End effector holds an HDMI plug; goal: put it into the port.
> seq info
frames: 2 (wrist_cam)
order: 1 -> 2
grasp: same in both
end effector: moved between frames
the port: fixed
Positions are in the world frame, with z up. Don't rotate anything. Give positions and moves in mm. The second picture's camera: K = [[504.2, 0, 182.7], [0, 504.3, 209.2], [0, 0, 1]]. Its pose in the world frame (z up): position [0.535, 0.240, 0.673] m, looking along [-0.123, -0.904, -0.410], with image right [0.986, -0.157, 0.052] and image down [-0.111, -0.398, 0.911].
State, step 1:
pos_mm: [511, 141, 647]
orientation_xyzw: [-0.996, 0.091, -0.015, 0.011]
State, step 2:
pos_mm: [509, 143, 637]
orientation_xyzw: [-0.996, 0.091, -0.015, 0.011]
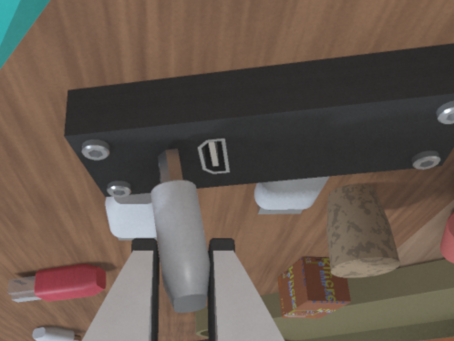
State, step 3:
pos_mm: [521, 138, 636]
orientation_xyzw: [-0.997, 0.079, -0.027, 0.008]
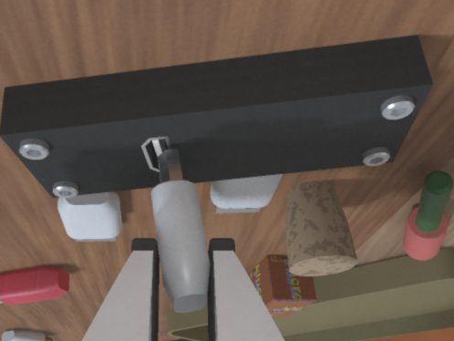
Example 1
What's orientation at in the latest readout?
[-0.997, 0.079, -0.027, 0.008]
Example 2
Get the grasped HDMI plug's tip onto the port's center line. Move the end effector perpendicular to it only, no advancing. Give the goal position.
[519, 140, 636]
